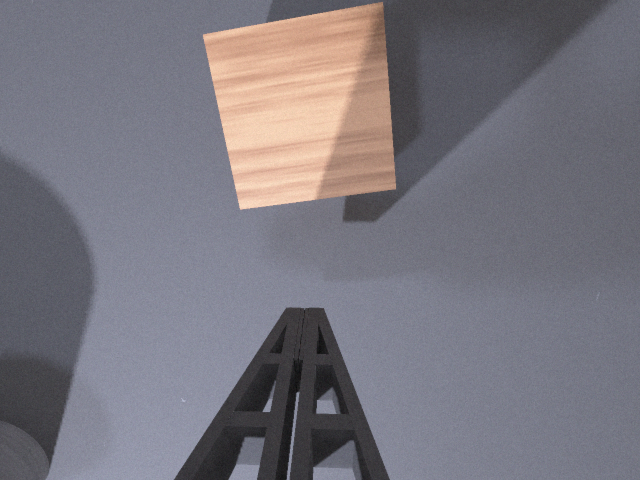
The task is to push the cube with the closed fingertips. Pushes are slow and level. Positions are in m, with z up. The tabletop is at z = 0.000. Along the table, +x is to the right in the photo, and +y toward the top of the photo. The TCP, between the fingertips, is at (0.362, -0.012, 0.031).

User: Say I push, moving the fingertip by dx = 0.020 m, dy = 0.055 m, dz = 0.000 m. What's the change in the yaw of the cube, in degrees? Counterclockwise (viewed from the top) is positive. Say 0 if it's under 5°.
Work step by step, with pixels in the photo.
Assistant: The push goes from (305, 323) to (370, 160).
In the photo, it goes mostly up.
The center of mass is at (310, 121).
The push's line passes right of the center of mass.
Pushing up, right of the center of mass, turns it counterclockwise.
Answer: 23

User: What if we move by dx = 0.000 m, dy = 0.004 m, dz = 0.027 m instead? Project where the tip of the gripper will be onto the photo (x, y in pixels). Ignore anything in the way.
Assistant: (296, 367)

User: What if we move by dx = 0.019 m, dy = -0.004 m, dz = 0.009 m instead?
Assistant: (363, 351)

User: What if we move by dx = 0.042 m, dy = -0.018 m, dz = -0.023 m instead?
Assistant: (409, 334)

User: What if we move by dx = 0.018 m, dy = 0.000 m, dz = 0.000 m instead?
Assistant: (359, 324)

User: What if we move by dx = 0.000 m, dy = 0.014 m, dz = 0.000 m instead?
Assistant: (305, 286)

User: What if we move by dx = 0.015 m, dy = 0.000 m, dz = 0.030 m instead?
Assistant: (354, 388)
